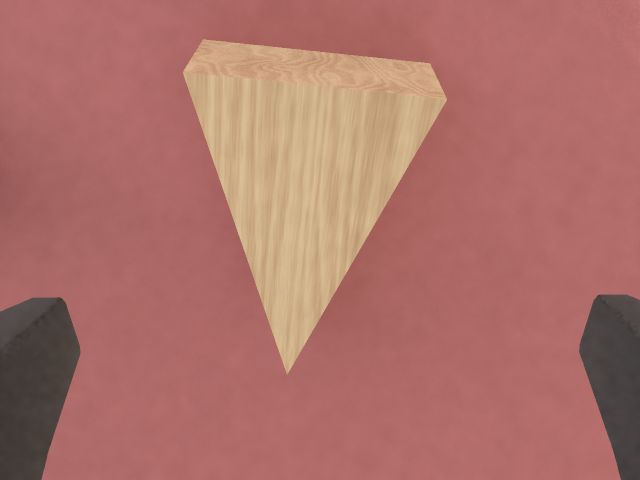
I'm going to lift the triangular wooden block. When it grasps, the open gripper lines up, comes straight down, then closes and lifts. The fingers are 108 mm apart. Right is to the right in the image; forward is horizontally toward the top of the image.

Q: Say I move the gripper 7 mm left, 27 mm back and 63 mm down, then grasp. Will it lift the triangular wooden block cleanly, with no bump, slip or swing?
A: No

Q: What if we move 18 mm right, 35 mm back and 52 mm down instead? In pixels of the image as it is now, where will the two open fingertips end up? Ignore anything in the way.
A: (214, 295) and (556, 294)

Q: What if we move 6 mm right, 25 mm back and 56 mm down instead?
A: (174, 262) and (520, 261)

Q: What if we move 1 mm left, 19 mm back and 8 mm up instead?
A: (75, 415) and (574, 414)
